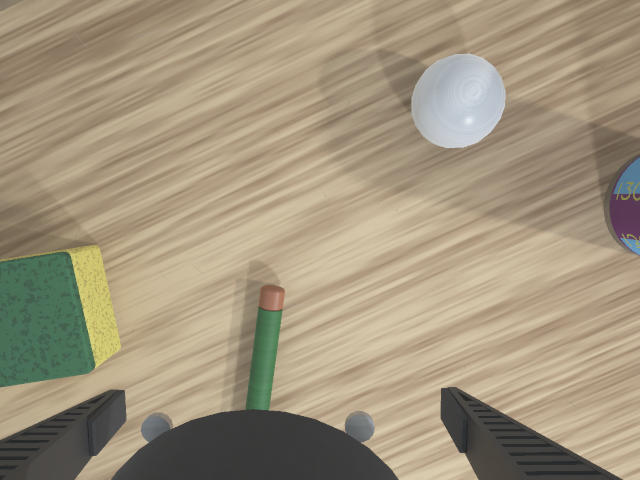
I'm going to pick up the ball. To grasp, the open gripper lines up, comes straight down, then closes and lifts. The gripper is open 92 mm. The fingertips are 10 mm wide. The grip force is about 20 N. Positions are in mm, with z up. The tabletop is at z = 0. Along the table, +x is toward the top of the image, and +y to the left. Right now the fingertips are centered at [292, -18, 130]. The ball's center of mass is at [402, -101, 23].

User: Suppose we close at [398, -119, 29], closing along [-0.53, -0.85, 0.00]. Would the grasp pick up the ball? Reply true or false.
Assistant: true

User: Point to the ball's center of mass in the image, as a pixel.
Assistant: [456, 102]
